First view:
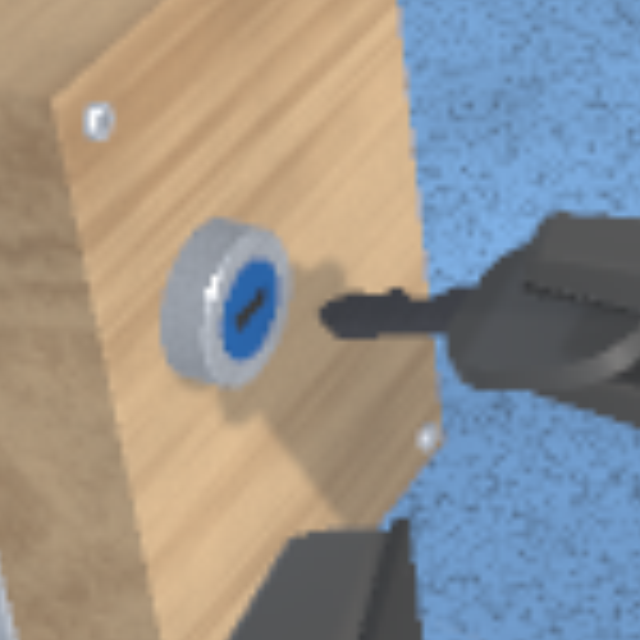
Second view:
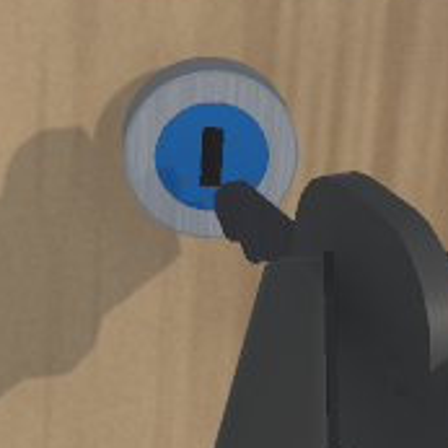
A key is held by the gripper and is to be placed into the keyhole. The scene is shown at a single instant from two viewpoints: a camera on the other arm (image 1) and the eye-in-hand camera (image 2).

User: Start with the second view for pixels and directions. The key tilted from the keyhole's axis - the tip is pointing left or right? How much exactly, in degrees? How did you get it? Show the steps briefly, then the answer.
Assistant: Tip at (223, 200)
30 mm back along its center line: (353, 316)
If it were straight, that would be at (254, 318)
The difference has a component of 97.4 px right
At about 11.36 px/mm, that's 97.4 / 11.36 = 8.6 mm
Its back end leans asin(8.6 / 30) = 17° that way, so its tip points left
Answer: Left, 17°

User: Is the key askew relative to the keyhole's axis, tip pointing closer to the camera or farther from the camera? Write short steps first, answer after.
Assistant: Tip at (223, 200)
30 mm back along its center line: (353, 316)
If it were straight, that would be at (254, 318)
The difference has a component of 31.0 px farther from the camera
At about 10.27 px/mm, that's 31.0 / 10.27 = 3.0 mm
Its back end leans asin(3.0 / 30) = 6° that way, so its tip points closer to the camera
Answer: Closer

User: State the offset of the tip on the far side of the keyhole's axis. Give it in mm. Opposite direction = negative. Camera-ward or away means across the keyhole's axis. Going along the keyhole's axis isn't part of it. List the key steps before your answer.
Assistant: The second view: tip at (223, 200), keyhole at (211, 156)
The first view: tip at (324, 314), keyhole at (250, 309)
Let g be the gap along the axis, d the offset away from the second view's camera, and s the offset to the right in the second view
s ≈ 0.0 mm
In the second view it looks 4.7 mm out along the axis: 0.33 g + 0.94 d = 4.7
In the first view it looks 8.3 mm out along the axis: 0.88 g + 0.24 d - 0.4 s = 8.3
Solving: g = 8.9 mm, d = 1.9 mm
Answer: 1.9

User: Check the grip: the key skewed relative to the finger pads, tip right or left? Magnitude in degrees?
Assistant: Left, 25°
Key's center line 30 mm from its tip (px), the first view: (542, 307)
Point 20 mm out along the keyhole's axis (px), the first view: (402, 349)
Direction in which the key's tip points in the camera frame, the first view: [-0.90, 0.00, 0.43]
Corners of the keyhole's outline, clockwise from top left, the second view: (202, 126), (224, 127), (220, 186), (199, 185)
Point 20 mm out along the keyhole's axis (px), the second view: (229, 221)
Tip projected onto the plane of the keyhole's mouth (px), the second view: (216, 172)
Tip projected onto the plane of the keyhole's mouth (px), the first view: (257, 297)

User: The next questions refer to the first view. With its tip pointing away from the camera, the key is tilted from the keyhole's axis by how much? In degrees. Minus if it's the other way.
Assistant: 12

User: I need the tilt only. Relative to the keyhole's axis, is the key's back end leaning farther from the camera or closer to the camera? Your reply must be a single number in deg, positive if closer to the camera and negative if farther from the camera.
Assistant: 12
